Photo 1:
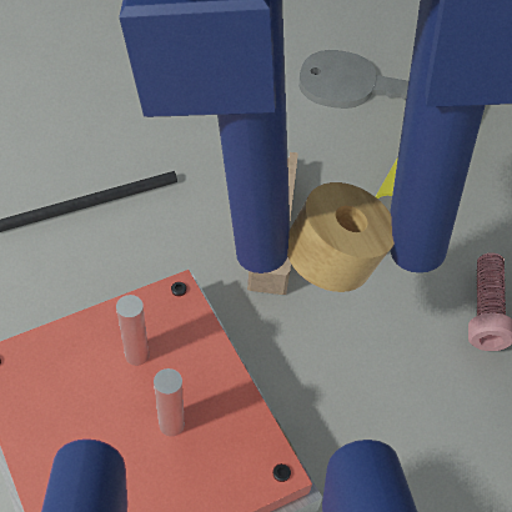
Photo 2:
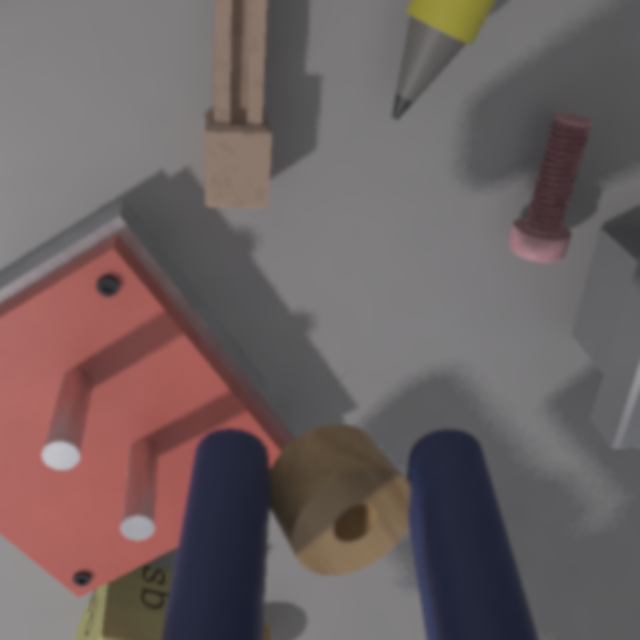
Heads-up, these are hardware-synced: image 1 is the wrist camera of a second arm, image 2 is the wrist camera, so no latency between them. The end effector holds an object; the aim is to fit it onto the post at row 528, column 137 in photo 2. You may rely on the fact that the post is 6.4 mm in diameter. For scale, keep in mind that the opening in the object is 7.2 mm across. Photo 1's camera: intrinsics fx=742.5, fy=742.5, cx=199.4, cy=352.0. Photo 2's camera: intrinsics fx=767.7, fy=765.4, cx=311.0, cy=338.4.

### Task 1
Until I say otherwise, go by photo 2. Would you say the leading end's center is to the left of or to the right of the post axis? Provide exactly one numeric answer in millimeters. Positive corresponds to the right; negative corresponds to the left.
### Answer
32.9

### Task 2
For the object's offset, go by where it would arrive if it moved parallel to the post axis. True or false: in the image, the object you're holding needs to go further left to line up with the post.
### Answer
True

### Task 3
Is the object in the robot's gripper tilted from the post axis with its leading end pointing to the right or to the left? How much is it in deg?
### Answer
left, 15.1°

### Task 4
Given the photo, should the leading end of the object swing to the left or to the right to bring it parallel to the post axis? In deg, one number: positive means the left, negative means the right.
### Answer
-15.1

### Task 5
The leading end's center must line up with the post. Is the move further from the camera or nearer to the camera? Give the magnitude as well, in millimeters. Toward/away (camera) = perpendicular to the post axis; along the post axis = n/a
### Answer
further, 26.0 mm

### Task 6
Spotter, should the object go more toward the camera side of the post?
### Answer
No

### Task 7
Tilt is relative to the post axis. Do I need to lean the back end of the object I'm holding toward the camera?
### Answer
No.
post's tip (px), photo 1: (167, 381)
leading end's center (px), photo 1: (328, 255)
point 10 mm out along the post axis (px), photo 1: (165, 359)
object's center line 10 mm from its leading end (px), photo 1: (347, 225)
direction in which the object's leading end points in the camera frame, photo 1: [-0.26, 0.51, 0.82]
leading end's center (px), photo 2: (323, 475)
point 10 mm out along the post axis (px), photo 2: (134, 568)
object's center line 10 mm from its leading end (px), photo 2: (349, 514)
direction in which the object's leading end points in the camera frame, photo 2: [-0.38, -0.45, 0.81]
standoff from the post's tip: 17.0 mm
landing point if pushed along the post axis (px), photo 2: (309, 412)
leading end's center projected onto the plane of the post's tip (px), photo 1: (317, 299)

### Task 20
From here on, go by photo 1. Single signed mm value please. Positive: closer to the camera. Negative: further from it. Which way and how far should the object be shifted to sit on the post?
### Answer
25.9

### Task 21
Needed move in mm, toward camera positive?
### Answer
25.9 mm
